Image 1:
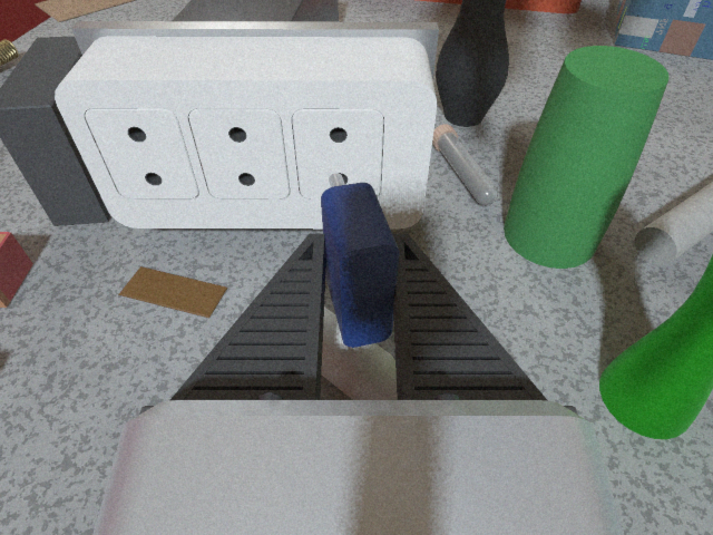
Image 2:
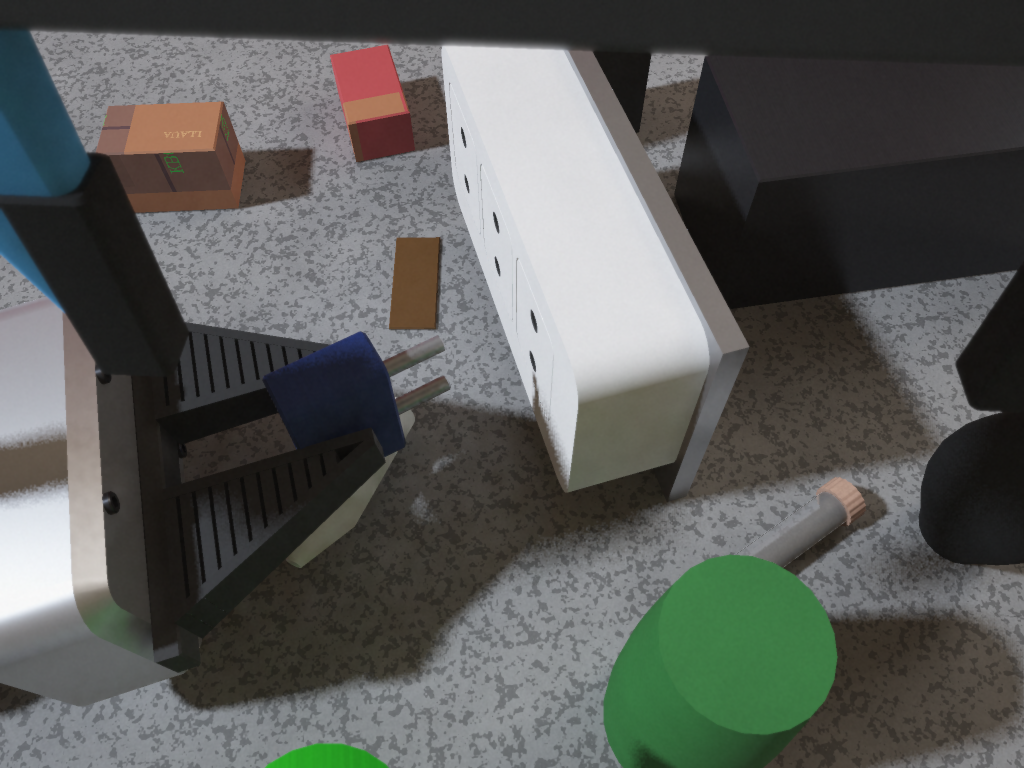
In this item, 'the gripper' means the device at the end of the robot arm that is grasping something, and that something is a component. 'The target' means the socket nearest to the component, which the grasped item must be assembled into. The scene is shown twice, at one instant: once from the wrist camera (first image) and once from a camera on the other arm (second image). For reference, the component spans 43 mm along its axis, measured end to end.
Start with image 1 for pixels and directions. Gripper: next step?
Tilt the component's back end 13.7° left, pivoting on its tip. Then push it straight in.
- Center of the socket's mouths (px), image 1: (339, 158)
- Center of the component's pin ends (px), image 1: (336, 201)
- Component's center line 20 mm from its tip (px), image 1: (350, 244)
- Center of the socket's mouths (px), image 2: (533, 342)
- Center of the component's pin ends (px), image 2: (445, 362)
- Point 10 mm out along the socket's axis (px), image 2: (496, 351)
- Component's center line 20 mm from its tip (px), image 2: (375, 396)
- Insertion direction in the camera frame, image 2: [0.96, -0.25, 0.15]
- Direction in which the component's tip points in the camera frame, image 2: [0.86, -0.44, 0.27]
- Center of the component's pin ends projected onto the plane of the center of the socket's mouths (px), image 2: (532, 340)
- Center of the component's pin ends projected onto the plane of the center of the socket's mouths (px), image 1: (338, 157)
